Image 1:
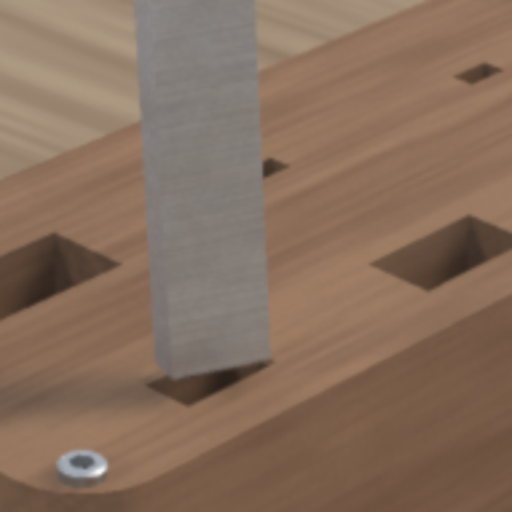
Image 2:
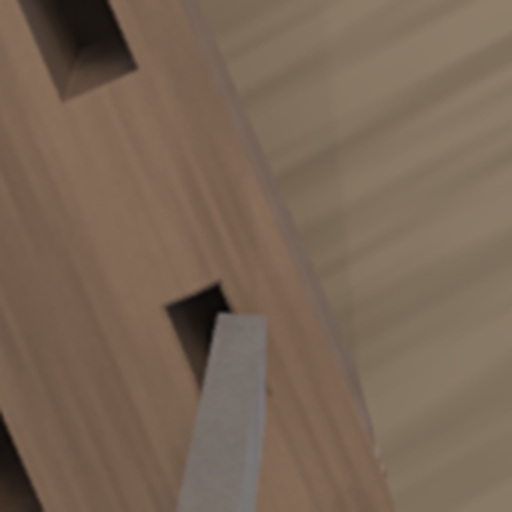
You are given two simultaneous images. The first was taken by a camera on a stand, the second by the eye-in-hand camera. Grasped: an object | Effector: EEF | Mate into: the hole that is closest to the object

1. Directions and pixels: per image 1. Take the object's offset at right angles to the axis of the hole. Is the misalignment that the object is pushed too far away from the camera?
No

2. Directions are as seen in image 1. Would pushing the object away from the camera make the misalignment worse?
No
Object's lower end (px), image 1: [212, 363]
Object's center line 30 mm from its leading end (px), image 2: [220, 499]
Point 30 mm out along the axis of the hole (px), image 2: [222, 470]
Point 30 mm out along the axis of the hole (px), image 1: [213, 116]

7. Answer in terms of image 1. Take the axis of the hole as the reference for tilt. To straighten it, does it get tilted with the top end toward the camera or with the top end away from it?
Top toward

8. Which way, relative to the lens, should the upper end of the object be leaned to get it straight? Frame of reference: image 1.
Toward the lens
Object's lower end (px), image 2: [242, 365]
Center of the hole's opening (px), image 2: [215, 351]
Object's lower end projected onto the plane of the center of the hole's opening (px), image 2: [241, 357]
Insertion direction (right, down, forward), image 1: [-0.04, 0.86, 0.51]
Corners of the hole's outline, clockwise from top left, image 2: [164, 308], [219, 284], [267, 393], [211, 418]
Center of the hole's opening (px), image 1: [207, 371]
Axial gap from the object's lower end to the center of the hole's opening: 2.6 mm
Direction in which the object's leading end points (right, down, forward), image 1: [0.03, 0.90, 0.44]
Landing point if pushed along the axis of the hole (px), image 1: [212, 384]

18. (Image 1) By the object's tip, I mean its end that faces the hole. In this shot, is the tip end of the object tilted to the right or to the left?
It's tilted to the right.

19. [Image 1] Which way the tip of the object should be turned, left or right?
It should be turned to the left.
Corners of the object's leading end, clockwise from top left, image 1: [155, 365], [252, 344], [270, 361], [172, 383]

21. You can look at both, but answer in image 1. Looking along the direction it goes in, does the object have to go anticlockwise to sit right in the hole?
Yes

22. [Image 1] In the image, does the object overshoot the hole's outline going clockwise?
Yes.
